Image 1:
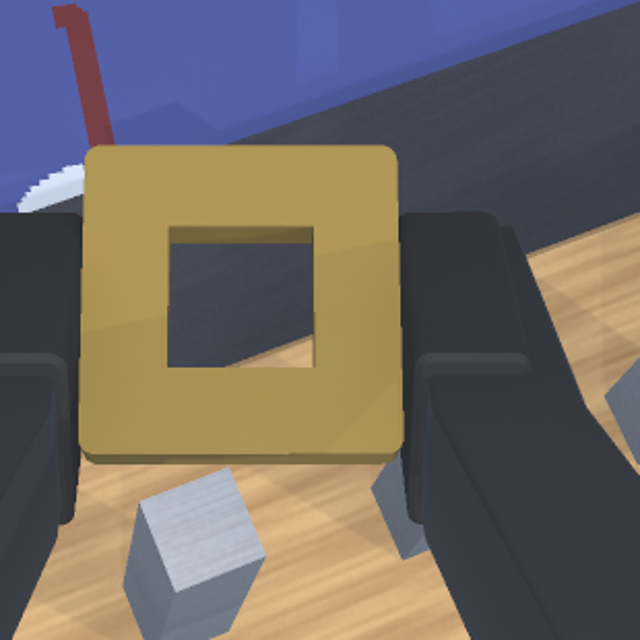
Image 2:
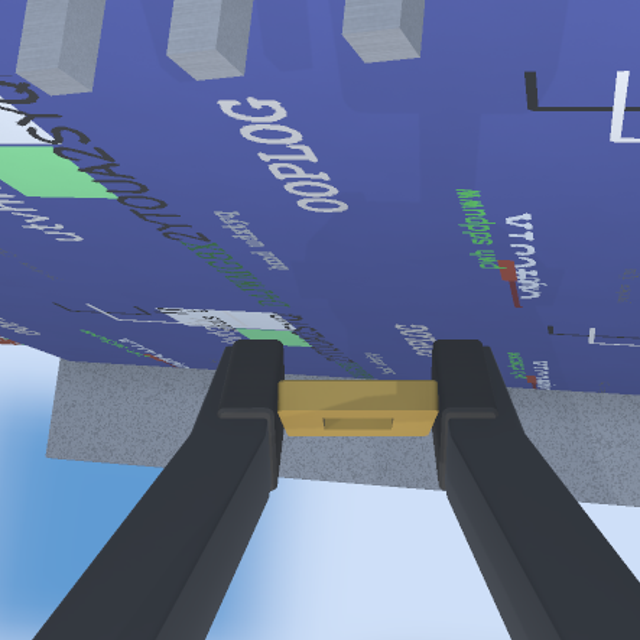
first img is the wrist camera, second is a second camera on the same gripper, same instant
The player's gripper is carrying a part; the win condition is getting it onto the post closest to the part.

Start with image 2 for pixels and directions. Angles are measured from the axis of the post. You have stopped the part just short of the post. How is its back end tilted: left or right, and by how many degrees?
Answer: Right, 5°
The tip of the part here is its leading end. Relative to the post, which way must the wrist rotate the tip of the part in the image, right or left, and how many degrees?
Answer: Right, 5 degrees
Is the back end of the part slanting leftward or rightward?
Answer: It slants rightward.
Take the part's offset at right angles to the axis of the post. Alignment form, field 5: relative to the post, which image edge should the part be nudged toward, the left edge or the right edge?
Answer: Left edge
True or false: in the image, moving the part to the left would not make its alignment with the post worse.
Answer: True
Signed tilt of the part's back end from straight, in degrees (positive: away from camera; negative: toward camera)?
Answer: -4°
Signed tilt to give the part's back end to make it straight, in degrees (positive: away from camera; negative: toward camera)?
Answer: +4°
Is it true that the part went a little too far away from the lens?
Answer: Yes
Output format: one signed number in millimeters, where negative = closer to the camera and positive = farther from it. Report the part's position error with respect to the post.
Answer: 4
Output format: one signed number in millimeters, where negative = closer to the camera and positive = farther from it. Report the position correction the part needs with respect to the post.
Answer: -4
